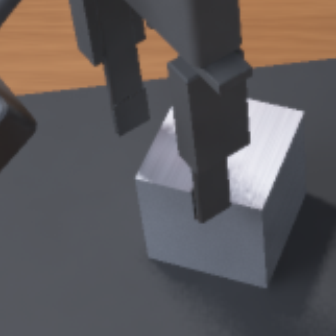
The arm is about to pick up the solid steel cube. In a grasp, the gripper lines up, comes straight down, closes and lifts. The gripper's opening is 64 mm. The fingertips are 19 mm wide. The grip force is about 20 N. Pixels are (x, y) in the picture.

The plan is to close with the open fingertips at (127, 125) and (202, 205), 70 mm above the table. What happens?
The fingers miss it, and close on air.
